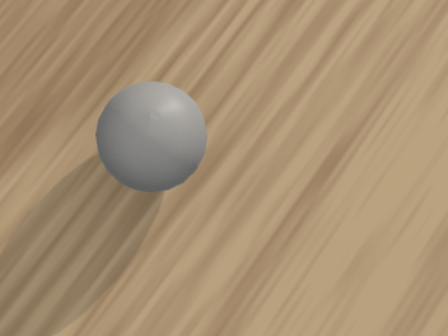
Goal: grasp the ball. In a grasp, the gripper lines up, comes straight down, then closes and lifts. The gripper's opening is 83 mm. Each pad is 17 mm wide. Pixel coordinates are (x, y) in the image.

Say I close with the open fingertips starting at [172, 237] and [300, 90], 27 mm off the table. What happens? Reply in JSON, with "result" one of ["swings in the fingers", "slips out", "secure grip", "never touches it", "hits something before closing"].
{"result": "never touches it"}
